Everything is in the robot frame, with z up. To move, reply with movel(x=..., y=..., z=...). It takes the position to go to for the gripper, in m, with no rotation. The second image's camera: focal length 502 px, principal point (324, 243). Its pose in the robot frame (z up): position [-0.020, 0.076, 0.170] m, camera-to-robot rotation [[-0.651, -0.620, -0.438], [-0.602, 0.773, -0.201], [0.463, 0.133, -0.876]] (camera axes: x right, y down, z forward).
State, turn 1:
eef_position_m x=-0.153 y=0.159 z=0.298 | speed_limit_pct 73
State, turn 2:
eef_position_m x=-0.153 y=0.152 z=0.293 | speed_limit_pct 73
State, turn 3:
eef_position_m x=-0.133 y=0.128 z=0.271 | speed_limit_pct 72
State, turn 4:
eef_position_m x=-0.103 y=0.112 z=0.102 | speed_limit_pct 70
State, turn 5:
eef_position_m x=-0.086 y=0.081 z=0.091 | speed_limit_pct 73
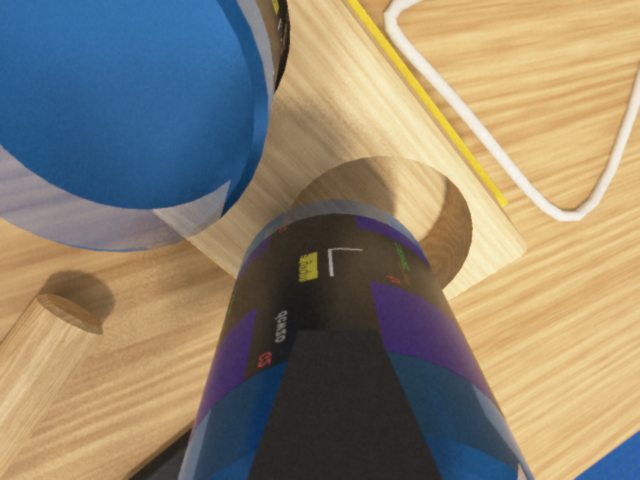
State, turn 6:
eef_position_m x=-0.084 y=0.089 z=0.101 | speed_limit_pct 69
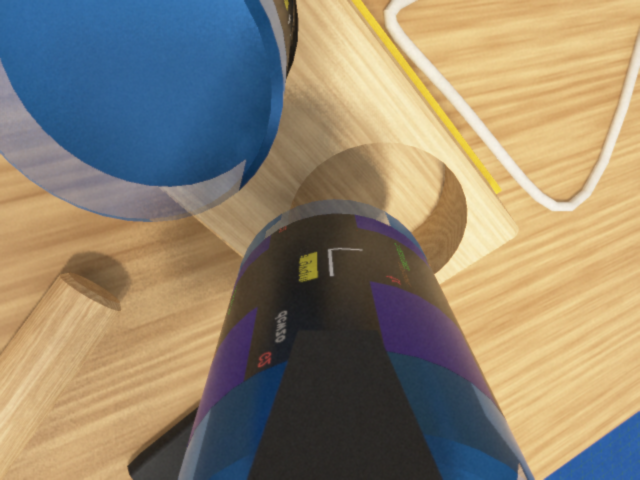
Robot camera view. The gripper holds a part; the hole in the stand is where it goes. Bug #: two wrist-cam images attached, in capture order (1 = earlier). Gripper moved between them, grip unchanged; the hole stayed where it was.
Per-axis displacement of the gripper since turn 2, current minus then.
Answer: x=0.069 y=-0.063 z=-0.192
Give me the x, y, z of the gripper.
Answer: x=-0.084 y=0.089 z=0.101
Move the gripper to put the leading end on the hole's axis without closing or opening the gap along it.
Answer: movel(x=-0.091, y=0.077, z=0.110)
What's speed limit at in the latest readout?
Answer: 69%
